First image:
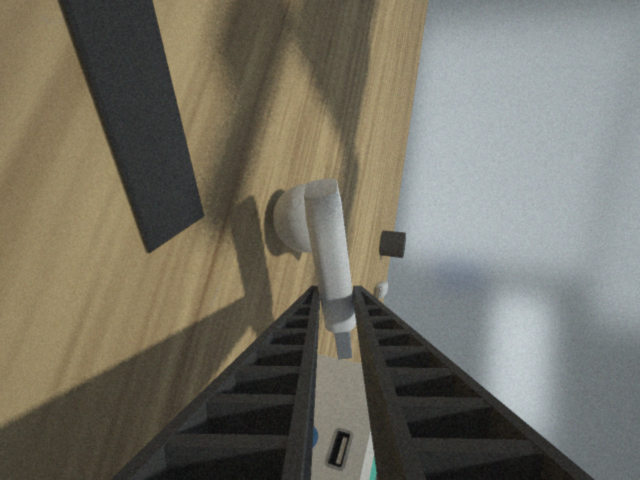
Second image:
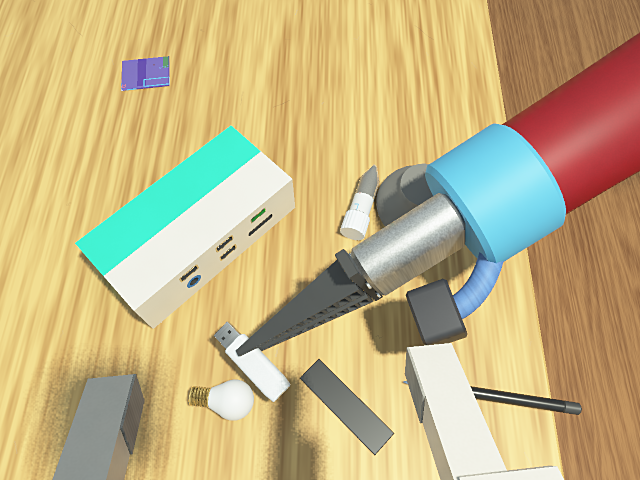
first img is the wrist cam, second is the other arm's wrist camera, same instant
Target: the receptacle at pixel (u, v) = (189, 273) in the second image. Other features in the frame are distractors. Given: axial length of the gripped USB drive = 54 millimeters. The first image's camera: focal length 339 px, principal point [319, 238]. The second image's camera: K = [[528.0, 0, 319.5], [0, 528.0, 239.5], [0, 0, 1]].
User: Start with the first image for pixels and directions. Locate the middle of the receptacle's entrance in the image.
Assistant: [339, 448]

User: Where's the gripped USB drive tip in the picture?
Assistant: [344, 345]

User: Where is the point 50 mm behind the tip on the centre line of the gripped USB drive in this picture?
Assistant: [322, 200]

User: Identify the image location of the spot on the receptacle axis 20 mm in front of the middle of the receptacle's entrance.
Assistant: [337, 413]

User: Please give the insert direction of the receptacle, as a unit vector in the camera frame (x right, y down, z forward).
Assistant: [0.06, 0.88, 0.47]

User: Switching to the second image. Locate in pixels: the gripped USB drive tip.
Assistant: [221, 328]

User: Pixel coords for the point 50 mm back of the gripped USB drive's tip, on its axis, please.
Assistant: [277, 388]

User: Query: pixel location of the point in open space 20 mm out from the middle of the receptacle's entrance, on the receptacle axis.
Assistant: [209, 294]

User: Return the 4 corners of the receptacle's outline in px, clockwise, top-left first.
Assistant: [180, 278], [195, 265], [197, 268], [182, 281]

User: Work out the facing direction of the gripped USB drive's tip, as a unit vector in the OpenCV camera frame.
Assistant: [-0.71, -0.67, 0.22]

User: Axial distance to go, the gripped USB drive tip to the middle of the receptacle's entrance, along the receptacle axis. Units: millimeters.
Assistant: 42 mm

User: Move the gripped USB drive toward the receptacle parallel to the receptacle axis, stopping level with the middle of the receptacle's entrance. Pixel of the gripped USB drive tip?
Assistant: [178, 282]

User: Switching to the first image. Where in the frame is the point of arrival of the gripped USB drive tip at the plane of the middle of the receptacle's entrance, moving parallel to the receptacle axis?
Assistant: [346, 426]

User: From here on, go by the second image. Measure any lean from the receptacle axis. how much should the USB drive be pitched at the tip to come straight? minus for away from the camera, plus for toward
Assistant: -5°

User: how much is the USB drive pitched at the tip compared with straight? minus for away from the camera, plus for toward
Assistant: +5°

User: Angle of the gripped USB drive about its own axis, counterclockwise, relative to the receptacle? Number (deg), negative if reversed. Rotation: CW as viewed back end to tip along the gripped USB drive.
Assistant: 18

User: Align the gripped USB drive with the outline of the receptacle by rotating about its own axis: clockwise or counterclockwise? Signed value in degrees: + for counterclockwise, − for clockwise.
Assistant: -18

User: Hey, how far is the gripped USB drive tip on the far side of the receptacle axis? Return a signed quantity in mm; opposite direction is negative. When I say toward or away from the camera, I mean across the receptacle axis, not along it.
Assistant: -1

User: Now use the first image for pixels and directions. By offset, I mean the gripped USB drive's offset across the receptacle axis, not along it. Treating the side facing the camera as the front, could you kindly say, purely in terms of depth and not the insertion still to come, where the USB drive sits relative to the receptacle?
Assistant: Behind it

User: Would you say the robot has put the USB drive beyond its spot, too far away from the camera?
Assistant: Yes

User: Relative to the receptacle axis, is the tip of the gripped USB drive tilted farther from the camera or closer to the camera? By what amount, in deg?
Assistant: closer, 1°
